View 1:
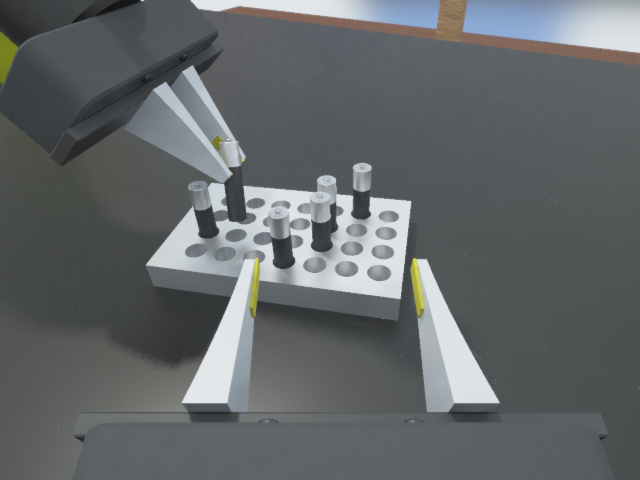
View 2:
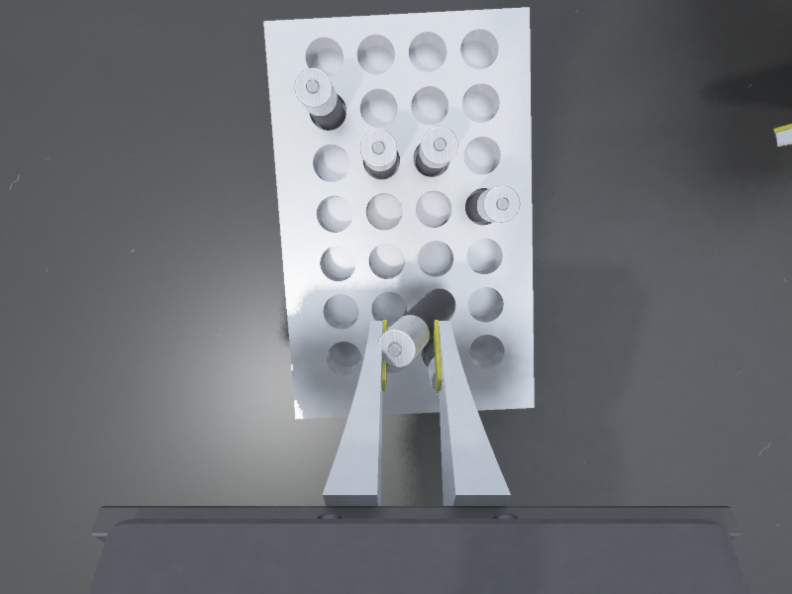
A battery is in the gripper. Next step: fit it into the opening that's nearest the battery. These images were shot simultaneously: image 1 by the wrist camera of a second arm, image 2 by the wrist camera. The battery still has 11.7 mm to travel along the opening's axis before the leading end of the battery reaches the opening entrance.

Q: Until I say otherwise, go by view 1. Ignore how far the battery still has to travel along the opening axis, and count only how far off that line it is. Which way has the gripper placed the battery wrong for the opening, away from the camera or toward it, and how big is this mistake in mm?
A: Toward the camera, 1.8 mm.
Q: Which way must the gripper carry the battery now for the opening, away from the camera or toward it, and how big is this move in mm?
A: Away from the camera, 1.8 mm.
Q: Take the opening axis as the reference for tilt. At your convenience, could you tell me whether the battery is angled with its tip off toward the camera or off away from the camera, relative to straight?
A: Toward
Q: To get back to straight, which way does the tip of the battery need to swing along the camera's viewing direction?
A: Away from the camera
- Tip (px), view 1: (238, 220)
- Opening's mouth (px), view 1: (236, 235)
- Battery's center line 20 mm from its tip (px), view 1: (233, 185)
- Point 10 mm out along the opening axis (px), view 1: (233, 221)
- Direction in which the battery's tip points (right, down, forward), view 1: [0.06, 0.96, 0.29]
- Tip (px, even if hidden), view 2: (440, 303)
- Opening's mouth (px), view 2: (437, 307)
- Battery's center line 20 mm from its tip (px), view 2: (423, 321)
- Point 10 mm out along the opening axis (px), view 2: (439, 311)
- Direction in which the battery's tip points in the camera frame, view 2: [0.34, -0.26, 0.90]
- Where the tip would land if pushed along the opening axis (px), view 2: (438, 298)
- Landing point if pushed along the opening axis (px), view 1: (241, 236)
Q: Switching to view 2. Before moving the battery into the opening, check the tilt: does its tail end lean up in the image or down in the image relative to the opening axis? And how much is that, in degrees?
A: 7° down
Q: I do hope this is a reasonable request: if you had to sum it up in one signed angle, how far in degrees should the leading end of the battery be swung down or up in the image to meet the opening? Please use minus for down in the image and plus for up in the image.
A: -7°
